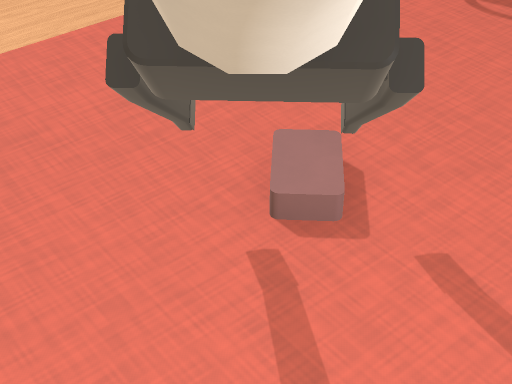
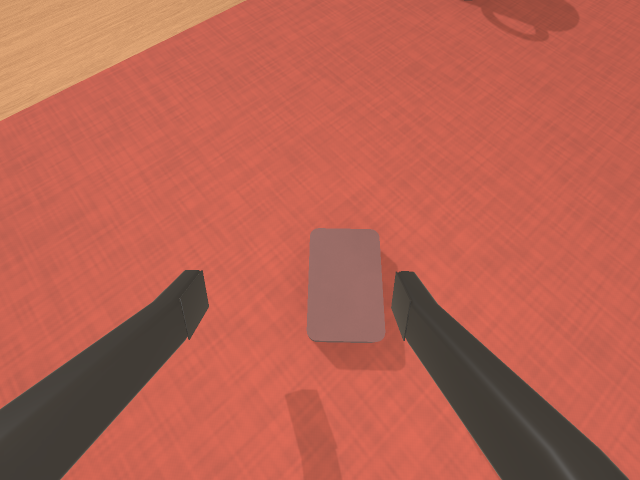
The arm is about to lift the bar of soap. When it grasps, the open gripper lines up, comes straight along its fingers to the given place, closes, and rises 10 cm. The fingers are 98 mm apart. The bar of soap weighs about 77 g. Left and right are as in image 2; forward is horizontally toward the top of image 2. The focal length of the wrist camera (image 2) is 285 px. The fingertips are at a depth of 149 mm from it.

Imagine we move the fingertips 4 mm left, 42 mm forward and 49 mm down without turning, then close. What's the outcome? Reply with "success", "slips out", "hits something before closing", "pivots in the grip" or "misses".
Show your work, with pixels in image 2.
Open fingertips: [233, 246] and [365, 247]
Their height above the table: 22 mm
Way in: a finger hits the bar of soap at [378, 268].
Answer: hits something before closing

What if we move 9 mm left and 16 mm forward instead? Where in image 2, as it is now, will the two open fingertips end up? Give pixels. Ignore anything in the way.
[193, 259] and [374, 261]

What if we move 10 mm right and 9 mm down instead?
[230, 292] and [407, 293]
